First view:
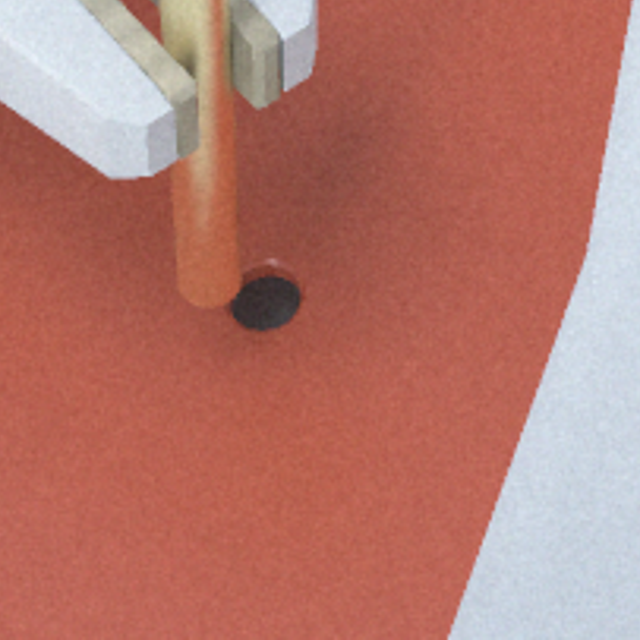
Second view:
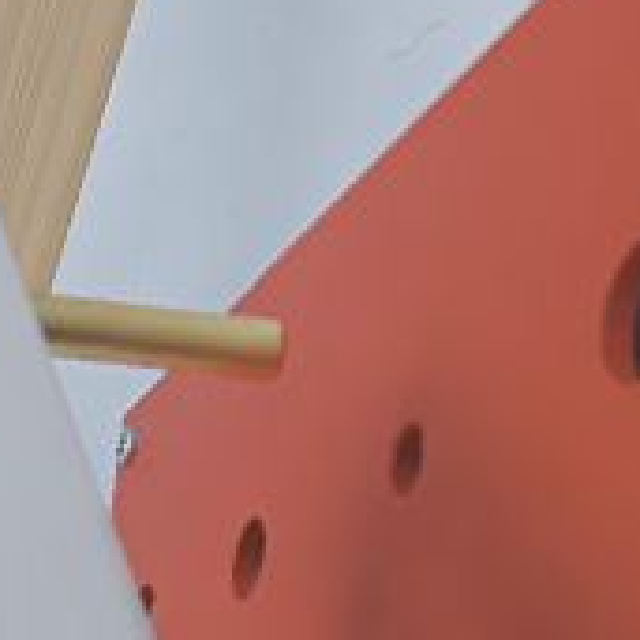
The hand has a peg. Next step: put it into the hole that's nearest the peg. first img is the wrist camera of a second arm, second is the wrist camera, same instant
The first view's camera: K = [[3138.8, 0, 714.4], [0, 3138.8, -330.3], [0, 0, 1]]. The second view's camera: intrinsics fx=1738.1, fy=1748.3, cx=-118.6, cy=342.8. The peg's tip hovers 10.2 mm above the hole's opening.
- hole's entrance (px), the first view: (264, 295)
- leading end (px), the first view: (210, 283)
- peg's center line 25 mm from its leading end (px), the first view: (197, 45)
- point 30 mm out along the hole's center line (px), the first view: (205, 58)
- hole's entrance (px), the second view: (403, 460)
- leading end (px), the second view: (278, 352)
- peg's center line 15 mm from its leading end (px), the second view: (51, 325)
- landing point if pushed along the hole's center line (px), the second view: (423, 387)
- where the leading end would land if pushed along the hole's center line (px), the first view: (230, 357)
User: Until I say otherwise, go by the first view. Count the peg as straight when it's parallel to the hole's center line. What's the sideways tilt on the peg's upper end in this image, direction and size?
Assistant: Right, 7°
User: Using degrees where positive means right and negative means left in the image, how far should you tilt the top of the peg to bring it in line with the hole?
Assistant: -7°
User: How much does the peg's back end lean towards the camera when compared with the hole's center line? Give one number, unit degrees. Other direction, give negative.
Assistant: -3
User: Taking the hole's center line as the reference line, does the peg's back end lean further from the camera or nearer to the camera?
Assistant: further
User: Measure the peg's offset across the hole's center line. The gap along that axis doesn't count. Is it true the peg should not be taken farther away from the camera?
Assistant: No
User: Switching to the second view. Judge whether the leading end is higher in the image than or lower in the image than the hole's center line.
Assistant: higher
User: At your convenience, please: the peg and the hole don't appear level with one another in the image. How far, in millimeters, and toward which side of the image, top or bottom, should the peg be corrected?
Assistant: Toward the bottom, 4.9 mm
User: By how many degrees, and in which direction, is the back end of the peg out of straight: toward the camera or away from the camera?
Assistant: 3°, away from the camera
